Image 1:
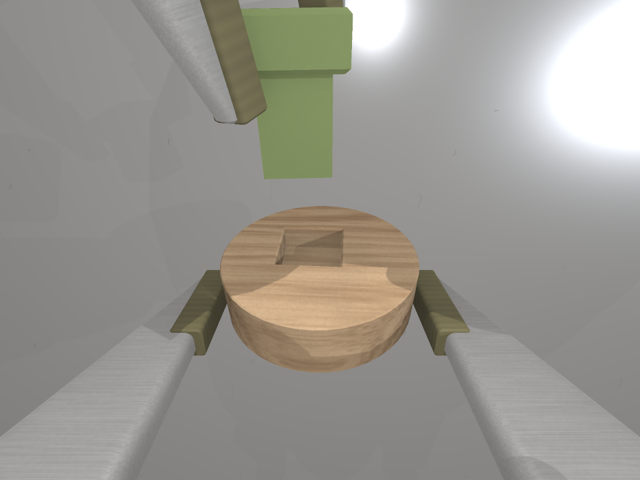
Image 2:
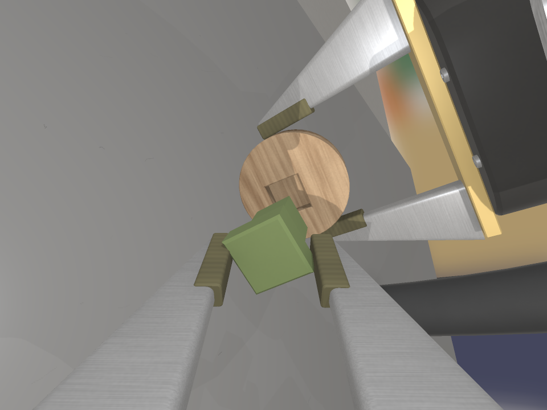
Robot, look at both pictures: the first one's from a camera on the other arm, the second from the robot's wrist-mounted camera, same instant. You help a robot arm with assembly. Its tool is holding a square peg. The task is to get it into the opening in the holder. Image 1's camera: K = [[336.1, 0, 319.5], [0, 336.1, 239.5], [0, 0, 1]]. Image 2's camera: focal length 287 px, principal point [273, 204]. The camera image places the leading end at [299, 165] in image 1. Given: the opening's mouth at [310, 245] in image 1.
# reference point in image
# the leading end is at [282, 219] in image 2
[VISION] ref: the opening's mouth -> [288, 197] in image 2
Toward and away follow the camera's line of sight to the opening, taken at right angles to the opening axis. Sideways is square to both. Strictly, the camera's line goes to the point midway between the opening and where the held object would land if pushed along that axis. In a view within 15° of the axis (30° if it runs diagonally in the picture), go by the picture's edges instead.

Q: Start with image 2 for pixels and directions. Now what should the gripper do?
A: Twist the square peg 6° clockwise, as seen from its back end. Shift the square peg 1.6 mm left and 1.5 mm toward the camera. Then push it straight in.
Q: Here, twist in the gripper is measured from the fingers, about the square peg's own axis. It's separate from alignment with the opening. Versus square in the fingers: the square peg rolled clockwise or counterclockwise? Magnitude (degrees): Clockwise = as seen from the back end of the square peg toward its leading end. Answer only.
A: 31° counterclockwise
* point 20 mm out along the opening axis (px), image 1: [308, 183]
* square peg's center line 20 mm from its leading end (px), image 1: [294, 79]
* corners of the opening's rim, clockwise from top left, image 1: [285, 227], [342, 229], [340, 265], [274, 263]
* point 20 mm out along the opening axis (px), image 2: [281, 210]
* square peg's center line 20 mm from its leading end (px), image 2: [273, 240]
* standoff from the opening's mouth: 25.1 mm
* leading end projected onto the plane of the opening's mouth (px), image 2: [289, 200]
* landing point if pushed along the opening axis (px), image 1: [303, 244]
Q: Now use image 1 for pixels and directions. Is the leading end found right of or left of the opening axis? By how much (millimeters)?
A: 2.2 mm left
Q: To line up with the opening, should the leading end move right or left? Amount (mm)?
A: 2.2 mm right
